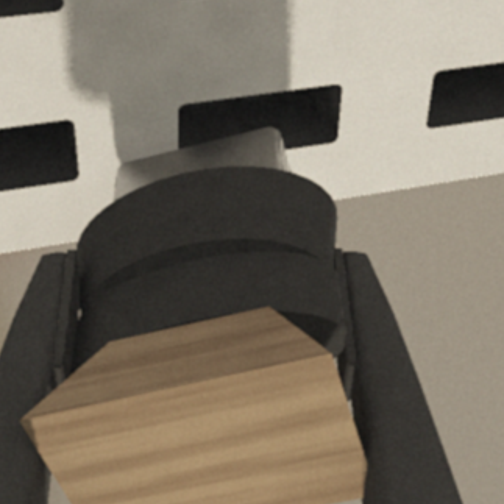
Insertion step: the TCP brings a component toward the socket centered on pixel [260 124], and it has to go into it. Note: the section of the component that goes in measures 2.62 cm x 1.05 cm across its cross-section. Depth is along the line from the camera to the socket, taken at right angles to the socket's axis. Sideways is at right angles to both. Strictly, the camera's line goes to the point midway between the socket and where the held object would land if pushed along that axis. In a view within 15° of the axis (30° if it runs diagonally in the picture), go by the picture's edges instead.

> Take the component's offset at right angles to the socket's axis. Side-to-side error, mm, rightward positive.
-11 mm
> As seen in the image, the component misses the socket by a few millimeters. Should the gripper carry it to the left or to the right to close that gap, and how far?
To the right, 11 mm
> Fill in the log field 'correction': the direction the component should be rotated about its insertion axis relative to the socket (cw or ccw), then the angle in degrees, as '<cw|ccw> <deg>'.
cw 17
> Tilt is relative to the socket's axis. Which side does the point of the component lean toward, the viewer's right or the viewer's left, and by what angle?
The viewer's right, 13°
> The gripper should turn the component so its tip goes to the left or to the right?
So the tip goes to the left.
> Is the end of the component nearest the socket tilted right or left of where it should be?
right
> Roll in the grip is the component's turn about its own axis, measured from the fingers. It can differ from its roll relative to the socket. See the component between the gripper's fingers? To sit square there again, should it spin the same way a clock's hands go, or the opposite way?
It should spin the same way as a clock's hands, by 17°.
